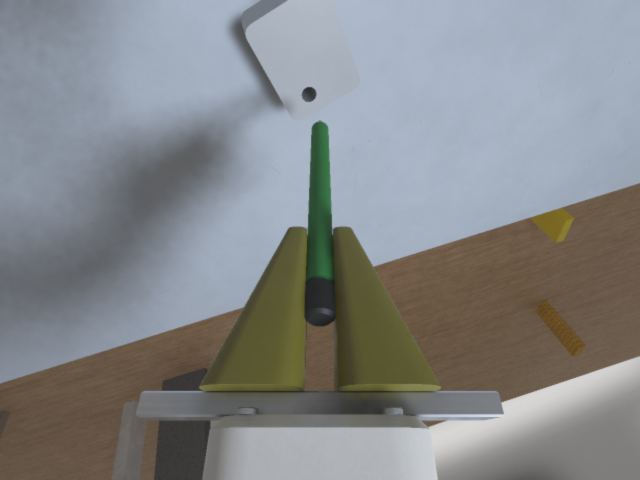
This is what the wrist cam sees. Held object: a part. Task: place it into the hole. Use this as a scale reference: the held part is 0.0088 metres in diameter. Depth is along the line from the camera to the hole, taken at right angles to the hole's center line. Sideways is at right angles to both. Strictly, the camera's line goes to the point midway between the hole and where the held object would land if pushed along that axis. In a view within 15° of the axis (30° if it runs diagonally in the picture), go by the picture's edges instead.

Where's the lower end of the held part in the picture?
(319, 120)
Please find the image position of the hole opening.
(309, 94)
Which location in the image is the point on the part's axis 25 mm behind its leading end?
(319, 143)
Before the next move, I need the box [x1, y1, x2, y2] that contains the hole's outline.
[301, 86, 316, 102]
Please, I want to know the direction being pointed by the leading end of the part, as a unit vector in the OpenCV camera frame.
[0.00, -0.70, 0.72]
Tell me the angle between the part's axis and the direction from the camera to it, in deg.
25
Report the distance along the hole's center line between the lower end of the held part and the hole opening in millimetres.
43 mm
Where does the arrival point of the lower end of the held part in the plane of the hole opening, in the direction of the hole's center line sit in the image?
(303, 90)
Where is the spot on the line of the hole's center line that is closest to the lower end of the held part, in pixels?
(325, 124)
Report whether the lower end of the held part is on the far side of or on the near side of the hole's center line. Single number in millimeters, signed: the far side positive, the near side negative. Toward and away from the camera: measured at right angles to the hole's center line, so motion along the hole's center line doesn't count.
-4
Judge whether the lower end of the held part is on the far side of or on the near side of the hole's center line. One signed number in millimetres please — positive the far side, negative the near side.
-4
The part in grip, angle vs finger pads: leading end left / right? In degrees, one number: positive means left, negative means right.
0
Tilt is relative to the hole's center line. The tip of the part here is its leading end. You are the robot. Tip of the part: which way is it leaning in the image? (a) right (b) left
a
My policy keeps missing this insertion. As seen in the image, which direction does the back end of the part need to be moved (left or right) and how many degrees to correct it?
Right, 12 degrees
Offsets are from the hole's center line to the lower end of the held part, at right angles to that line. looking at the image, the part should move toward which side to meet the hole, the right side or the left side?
the right side
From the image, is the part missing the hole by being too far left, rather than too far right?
Yes
